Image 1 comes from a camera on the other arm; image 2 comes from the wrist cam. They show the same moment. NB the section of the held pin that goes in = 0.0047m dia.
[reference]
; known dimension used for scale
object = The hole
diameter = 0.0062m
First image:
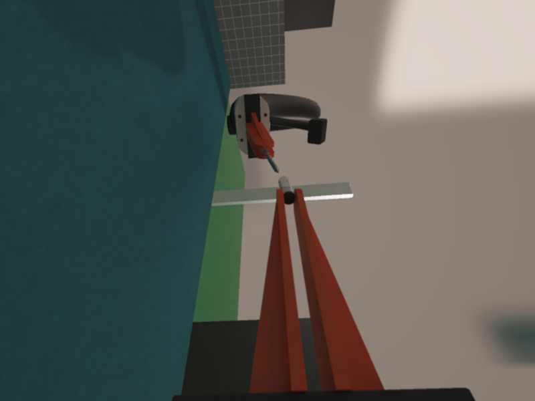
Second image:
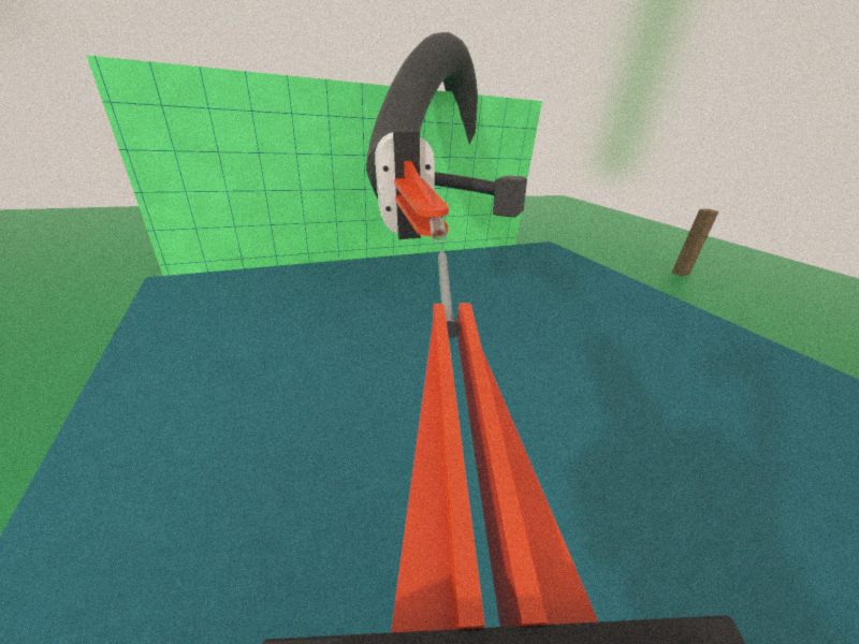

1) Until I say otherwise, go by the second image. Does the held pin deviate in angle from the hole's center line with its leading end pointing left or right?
Right

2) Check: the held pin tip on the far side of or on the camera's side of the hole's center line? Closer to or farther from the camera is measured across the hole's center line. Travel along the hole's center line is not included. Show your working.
The second image: leading end at (441, 250), hole at (439, 235)
The first image: leading end at (278, 172), hole at (283, 181)
Let g be the gap along the axis, d the offset away from the second image's camera, and s the offset to the right in the second image
s ≈ -0.1 mm
In the second image it looks 7.9 mm out along the axis: 0.36 g + 0.93 d = 7.9
In the first image it looks -2.2 mm across the axis (right is positive): -0.89 d + 0.46 s = -2.2
Solving: g = 15.7 mm, d = 2.4 mm
=> Far side

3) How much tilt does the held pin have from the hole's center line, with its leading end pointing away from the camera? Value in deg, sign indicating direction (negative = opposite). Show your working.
If it were straight, the held pin would be seen about 23° from end-on
It's seen about 30° from end-on
Its rear end leans 30 - 23 = 7° away from the camera, so its leading end points towards the camera
=> -7
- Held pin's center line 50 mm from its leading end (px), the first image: (267, 154)
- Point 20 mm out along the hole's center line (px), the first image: (280, 171)
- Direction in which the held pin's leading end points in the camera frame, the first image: [0.19, 0.50, -0.85]
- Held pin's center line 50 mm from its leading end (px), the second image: (446, 306)
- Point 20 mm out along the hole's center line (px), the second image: (441, 249)
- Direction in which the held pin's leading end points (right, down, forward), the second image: [-0.02, -0.68, 0.73]
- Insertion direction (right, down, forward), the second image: [-0.04, -0.58, 0.82]
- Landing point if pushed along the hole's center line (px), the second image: (439, 239)
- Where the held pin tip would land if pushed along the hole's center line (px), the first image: (280, 180)

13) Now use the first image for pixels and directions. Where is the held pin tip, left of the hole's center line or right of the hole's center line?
Left

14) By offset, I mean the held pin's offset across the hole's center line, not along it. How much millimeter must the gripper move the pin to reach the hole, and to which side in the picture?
2.2 mm to the right
